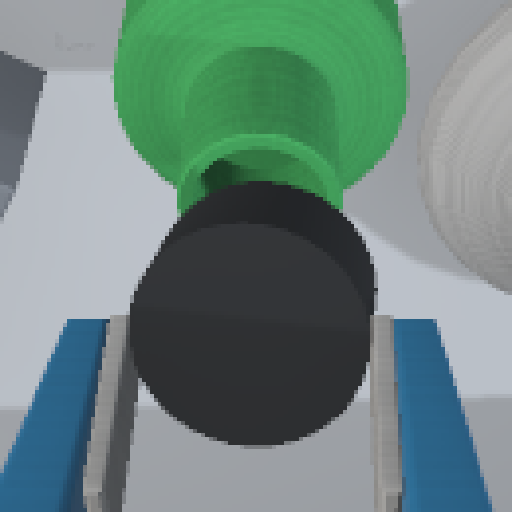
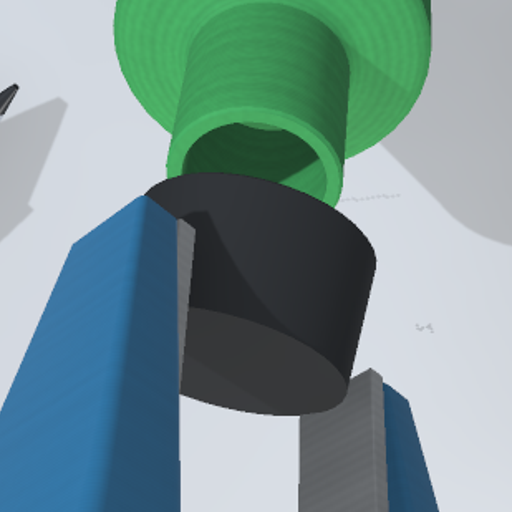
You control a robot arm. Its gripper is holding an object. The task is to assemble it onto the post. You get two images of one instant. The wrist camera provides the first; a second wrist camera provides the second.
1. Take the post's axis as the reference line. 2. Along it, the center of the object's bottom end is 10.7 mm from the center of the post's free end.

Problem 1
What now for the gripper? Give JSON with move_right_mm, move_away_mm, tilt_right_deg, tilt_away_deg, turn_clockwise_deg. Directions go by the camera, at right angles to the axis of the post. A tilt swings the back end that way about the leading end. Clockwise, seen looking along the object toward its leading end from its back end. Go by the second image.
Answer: {"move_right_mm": -1.1, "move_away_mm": 2.4, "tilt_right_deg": 7, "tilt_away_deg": -19, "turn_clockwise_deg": 0}
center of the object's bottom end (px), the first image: x=266, y=287
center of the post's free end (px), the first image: x=259, y=205
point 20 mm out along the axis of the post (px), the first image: x=258, y=330
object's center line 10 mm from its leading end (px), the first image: x=253, y=326
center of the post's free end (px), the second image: x=254, y=179
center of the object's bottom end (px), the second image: x=258, y=237
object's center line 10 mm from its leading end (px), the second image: x=231, y=332
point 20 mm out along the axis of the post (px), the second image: x=234, y=325
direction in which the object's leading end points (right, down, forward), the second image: [0.22, -0.89, 0.40]
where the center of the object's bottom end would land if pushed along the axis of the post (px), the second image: x=267, y=163
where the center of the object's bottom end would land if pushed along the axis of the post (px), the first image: x=267, y=223

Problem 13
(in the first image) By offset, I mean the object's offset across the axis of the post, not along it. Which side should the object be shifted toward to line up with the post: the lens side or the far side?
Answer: the lens side

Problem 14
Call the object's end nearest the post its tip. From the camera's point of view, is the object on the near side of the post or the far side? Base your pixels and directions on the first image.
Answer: The far side.

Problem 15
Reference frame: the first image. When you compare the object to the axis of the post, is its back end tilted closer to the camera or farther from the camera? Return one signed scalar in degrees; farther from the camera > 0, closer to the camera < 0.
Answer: -18.8

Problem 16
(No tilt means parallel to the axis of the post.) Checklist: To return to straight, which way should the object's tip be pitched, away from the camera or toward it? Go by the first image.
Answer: The tip should be pitched 18.8° toward the camera.
